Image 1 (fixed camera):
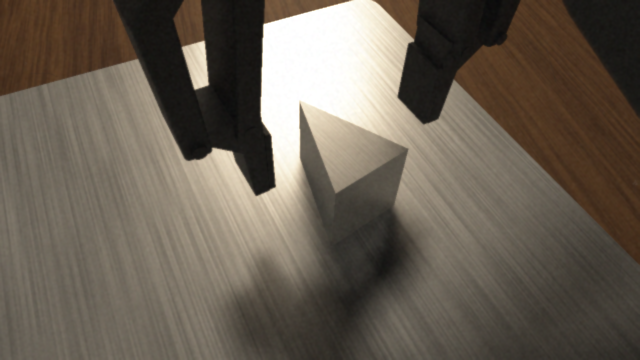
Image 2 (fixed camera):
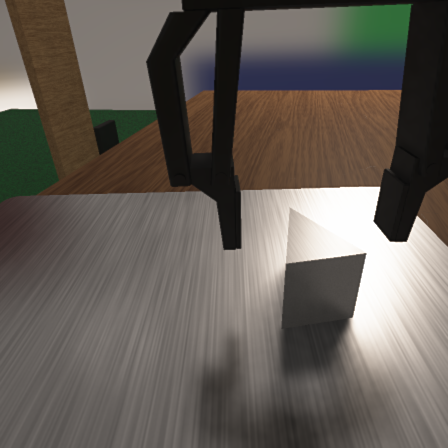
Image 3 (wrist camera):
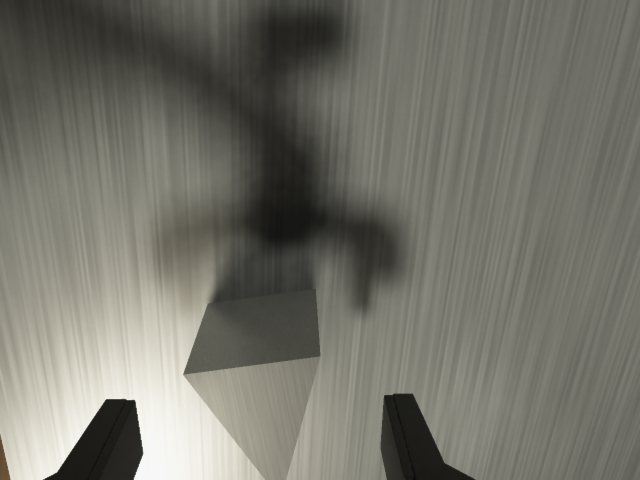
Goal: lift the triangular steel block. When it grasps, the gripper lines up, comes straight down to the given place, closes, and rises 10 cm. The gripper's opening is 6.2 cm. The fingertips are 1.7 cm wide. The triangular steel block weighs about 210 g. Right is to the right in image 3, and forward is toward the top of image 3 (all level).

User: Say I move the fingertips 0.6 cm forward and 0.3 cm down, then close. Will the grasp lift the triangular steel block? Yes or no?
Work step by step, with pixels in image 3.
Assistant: Open fingertips: [140, 400] and [380, 396]
Their height above the table: 3.2 cm
Way in: clear.
The fingers overlap it by 0.4 cm from their tips.
Width at the pads: 2.9 cm
Once gripped, the pads press on it about 20° from head-on.
Weight: about 210 g
Center of mass: [266, 371], 0.2 cm horizontally from the middle of where it's gripped
The pads can hold that.
Answer: Yes
